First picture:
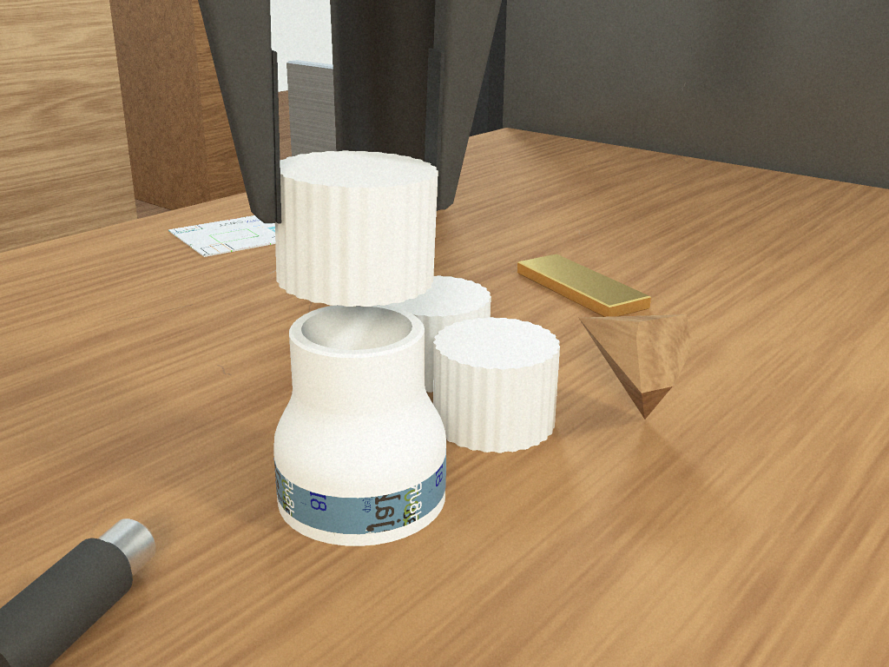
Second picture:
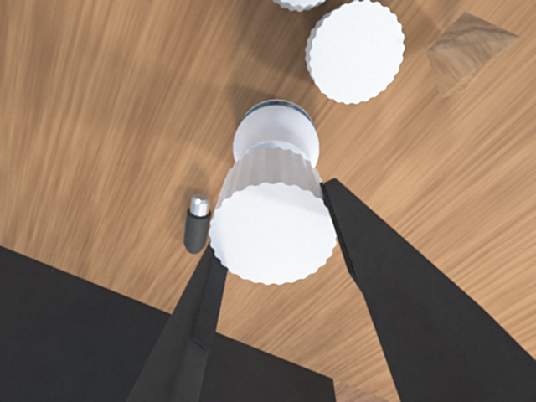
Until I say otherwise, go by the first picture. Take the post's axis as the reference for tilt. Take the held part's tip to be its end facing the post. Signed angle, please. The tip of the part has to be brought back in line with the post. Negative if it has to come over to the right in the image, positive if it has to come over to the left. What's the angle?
-2°
